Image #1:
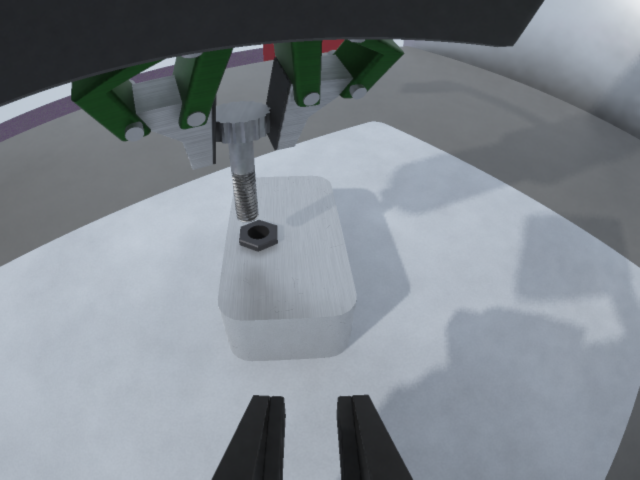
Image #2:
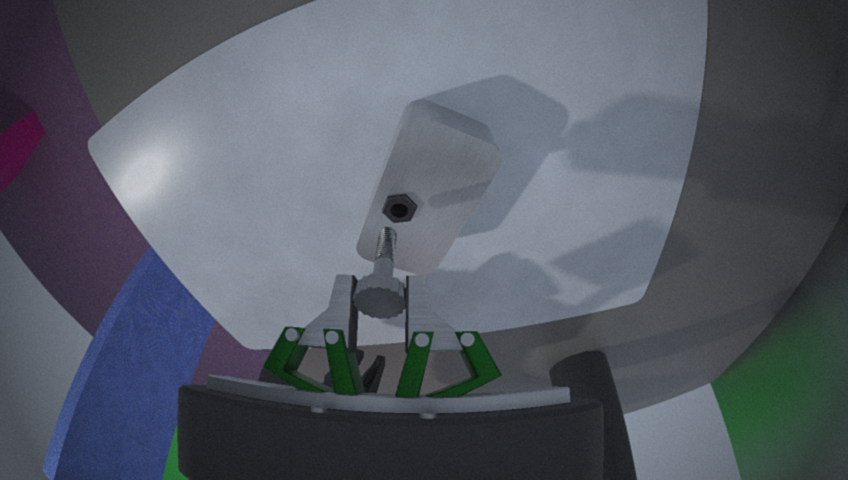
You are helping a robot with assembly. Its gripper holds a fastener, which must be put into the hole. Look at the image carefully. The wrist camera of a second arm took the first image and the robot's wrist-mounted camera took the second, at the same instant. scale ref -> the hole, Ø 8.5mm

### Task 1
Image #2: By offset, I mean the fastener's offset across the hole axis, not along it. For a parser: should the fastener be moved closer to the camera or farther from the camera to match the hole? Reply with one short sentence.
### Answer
It should be moved closer to the camera.

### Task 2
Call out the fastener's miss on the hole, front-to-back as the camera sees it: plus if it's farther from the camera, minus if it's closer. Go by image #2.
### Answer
+4.3 mm

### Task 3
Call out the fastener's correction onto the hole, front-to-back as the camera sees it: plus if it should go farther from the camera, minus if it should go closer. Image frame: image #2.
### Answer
-4.3 mm

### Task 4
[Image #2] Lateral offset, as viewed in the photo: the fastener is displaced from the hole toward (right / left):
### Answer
Left
